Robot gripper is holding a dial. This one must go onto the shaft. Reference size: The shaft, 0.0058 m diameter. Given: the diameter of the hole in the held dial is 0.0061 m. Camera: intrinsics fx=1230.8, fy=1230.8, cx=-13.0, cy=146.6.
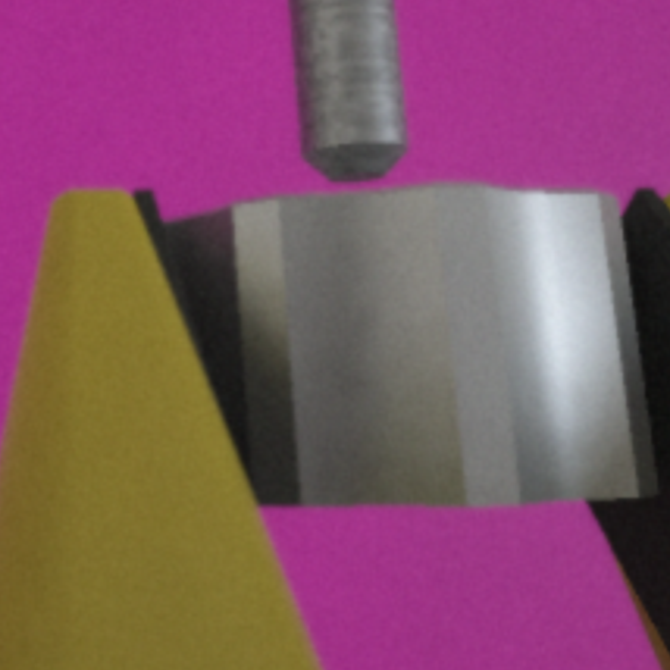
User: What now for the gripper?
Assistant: It's lined up and straight, so guide it straight on.

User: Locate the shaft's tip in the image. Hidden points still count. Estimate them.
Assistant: [356, 177]

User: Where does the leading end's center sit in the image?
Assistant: [361, 225]

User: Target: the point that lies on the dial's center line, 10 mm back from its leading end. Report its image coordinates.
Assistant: [378, 410]

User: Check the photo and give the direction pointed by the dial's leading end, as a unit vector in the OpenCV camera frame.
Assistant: [-0.03, -0.98, 0.22]

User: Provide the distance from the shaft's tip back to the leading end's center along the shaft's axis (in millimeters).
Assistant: 2.7 mm

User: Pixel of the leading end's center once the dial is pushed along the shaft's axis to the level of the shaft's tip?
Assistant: [356, 177]
